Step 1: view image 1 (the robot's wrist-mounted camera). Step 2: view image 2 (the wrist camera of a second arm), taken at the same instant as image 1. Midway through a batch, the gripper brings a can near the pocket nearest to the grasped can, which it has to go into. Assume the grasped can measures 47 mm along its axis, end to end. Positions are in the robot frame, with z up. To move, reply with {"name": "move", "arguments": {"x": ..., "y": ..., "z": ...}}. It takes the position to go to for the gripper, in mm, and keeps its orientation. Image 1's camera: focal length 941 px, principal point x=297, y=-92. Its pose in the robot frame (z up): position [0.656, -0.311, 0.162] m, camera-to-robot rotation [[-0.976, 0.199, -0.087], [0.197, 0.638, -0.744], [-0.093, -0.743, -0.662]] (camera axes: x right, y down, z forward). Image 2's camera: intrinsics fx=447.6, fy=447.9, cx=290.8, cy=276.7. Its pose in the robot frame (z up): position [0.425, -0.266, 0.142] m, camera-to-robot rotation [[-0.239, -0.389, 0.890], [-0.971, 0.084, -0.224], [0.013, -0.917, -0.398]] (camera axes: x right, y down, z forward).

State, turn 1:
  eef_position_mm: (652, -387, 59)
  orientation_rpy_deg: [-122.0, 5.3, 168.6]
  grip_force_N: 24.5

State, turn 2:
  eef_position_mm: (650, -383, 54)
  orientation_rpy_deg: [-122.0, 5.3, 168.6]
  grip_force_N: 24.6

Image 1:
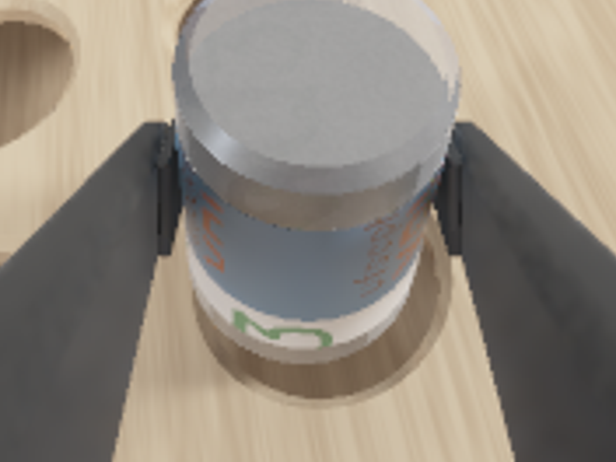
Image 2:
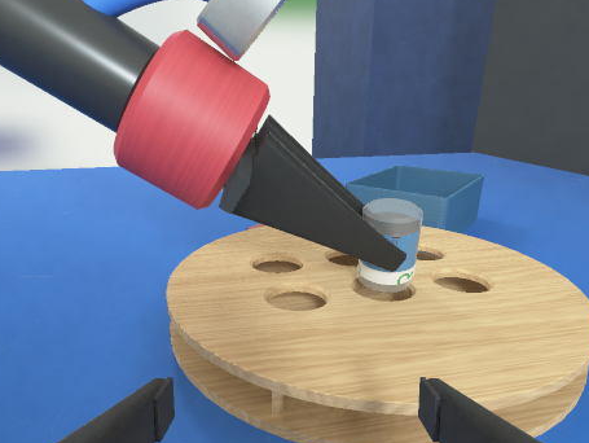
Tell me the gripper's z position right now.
54
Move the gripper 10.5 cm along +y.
{"name": "move", "arguments": {"x": 650, "y": -278, "z": 54}}
